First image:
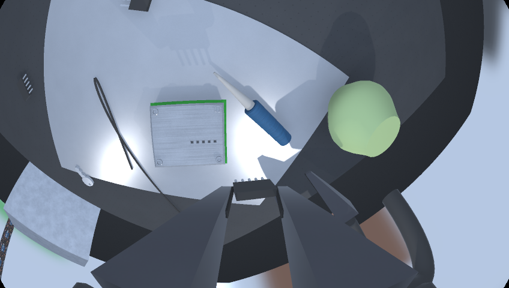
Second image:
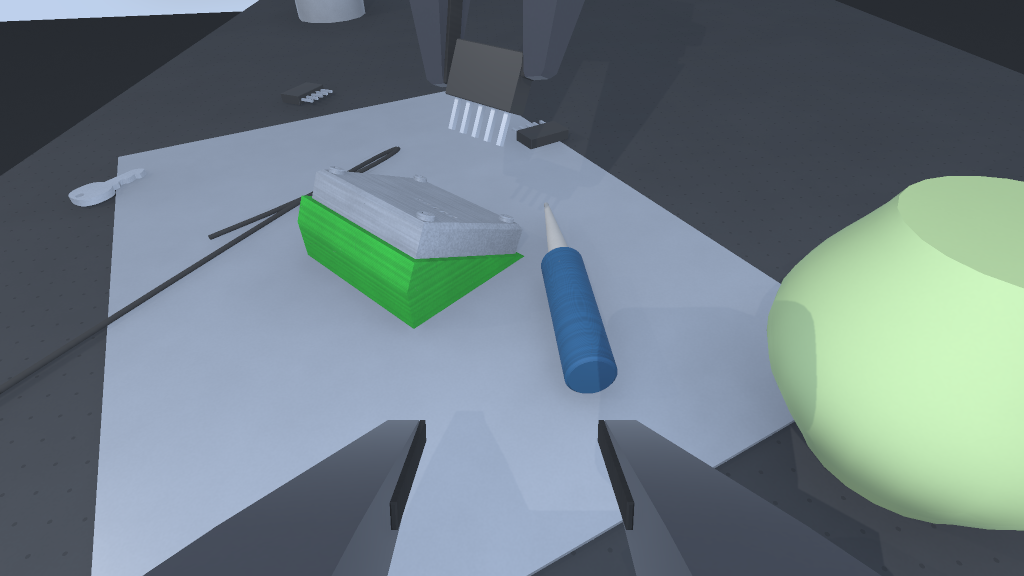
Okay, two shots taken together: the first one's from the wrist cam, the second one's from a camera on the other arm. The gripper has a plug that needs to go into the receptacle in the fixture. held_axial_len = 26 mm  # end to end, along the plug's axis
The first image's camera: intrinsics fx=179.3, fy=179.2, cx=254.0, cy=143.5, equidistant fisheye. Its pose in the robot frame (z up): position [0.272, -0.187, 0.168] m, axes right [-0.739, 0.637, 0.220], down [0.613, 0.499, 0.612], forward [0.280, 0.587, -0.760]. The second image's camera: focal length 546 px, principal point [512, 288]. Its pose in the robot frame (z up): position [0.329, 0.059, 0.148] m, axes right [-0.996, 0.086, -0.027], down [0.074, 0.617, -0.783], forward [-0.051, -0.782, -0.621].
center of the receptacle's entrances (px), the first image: [203, 141]
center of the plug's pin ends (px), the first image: [248, 179]
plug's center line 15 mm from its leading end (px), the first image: [253, 187]
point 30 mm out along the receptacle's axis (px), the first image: [202, 150]
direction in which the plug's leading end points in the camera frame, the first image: [-0.24, -0.21, 0.95]
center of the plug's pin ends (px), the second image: [474, 137]
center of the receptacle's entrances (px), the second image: [435, 207]
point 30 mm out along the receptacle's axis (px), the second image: [453, 130]
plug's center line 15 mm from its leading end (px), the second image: [487, 85]
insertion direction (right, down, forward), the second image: [-0.27, 0.91, 0.31]
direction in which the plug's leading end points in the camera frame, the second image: [-0.26, 0.92, 0.30]
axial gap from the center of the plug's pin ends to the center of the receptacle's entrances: 33 mm
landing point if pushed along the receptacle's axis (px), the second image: [449, 239]
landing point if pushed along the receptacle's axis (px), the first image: [241, 165]
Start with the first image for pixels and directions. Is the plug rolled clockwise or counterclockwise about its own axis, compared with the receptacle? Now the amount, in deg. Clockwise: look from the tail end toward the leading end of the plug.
0°
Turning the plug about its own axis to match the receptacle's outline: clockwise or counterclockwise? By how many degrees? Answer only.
0°
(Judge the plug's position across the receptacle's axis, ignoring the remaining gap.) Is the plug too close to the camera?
No.
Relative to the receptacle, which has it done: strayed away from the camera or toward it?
away
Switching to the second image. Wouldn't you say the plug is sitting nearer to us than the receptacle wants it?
Yes
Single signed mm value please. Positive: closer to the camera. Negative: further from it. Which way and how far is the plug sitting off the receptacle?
40
